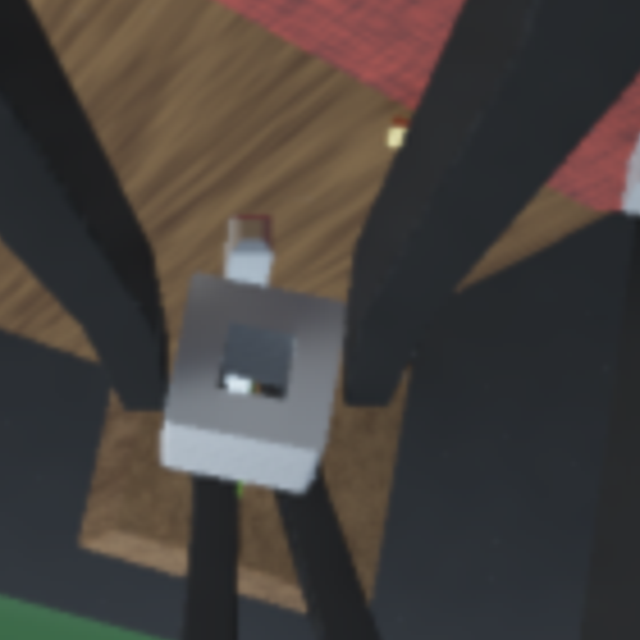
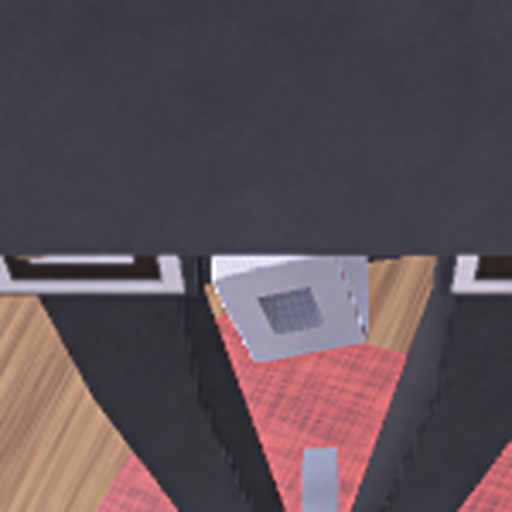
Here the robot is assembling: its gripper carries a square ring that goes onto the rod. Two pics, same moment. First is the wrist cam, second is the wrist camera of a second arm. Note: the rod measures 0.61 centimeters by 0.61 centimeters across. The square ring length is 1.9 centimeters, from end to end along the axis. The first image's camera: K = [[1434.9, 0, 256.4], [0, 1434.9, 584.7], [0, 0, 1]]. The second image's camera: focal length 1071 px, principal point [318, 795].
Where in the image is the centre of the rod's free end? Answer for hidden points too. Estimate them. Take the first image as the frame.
[251, 230]
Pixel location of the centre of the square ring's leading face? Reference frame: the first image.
[246, 410]
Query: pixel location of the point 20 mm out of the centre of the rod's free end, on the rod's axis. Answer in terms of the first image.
[261, 162]
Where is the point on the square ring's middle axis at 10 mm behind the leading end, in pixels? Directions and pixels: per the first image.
[251, 386]
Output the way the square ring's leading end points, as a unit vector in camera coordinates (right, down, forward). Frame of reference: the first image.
[-0.08, 0.20, 0.98]
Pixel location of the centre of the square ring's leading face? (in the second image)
[291, 311]
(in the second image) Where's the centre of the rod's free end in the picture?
[321, 451]
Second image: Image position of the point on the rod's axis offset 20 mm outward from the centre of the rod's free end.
[322, 362]
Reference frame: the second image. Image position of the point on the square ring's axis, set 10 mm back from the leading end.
[293, 261]
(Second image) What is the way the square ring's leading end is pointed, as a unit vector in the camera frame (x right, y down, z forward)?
[-0.02, 0.96, -0.29]
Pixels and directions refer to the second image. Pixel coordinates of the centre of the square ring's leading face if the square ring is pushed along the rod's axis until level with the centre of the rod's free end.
[291, 340]
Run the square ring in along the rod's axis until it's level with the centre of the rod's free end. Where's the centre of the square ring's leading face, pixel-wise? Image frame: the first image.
[243, 423]
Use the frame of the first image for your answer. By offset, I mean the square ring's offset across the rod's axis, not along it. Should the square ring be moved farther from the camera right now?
Yes
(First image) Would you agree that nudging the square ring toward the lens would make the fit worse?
Yes
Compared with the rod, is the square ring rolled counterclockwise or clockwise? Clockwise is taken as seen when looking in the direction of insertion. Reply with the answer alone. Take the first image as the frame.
Clockwise
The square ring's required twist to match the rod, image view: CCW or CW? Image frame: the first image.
CCW
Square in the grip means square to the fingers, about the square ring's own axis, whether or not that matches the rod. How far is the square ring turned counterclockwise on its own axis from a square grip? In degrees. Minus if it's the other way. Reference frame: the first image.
-11
